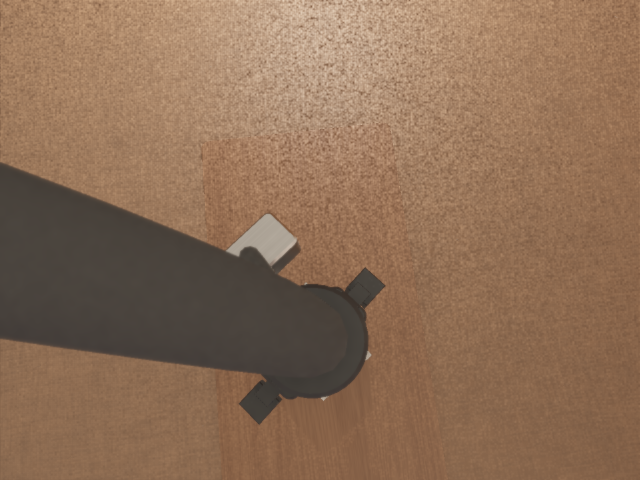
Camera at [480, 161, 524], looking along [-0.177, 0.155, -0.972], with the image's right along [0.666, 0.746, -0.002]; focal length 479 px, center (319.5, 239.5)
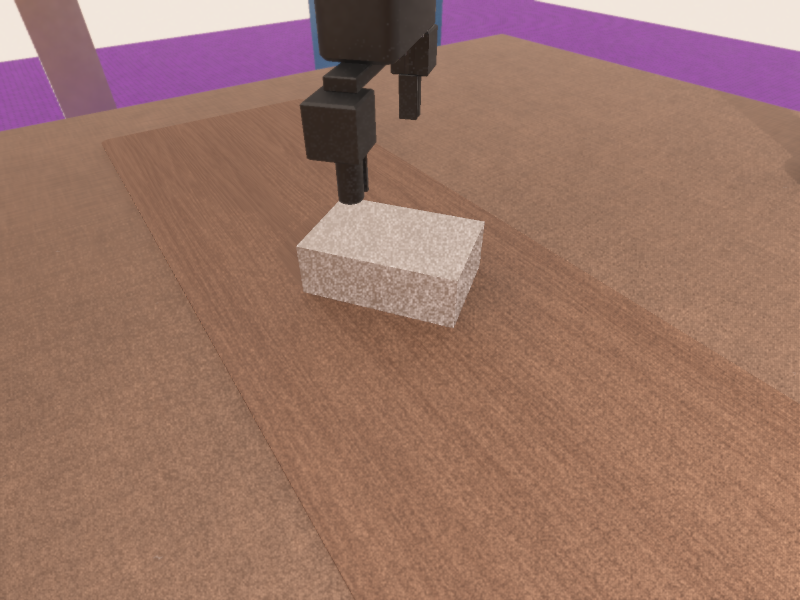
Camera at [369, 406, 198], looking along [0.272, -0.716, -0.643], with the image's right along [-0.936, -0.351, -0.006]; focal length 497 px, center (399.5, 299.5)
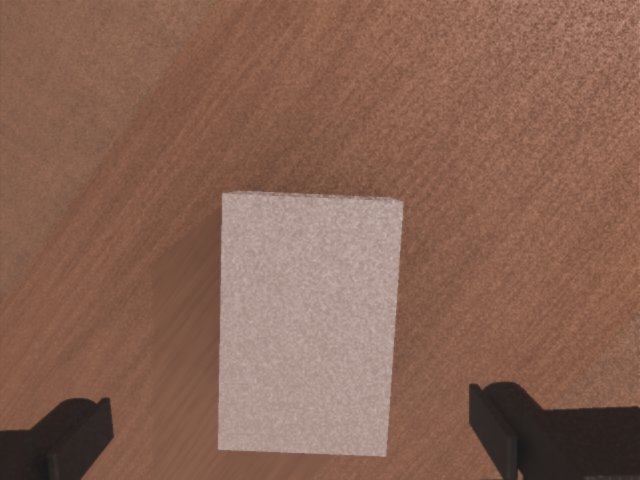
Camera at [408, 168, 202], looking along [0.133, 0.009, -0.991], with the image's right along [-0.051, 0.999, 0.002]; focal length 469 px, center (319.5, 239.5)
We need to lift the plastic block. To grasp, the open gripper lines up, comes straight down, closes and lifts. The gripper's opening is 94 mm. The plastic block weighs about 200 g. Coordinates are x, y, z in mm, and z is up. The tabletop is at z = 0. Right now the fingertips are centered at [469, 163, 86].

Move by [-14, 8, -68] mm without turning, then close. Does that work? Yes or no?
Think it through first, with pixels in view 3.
Open fingertips: [206, 300] and [438, 291]
Their height above the table: 17 mm
Way in: clear.
The fingers overlap it by 17 mm from their tips.
Width at the pads: 65 mm
Once gripped, the pads press on it about 5° from head-on.
Weight: about 200 g
Center of mass: [308, 316], 8 mm horizontally from the middle of where it's gripped
The pads can hold that.
Answer: Yes

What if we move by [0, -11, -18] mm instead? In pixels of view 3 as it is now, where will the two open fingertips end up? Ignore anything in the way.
[102, 385] and [414, 373]

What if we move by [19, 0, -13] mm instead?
[132, 455] and [448, 443]

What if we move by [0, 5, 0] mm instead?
[130, 417] and [486, 404]

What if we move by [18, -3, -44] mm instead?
[159, 401] and [418, 391]
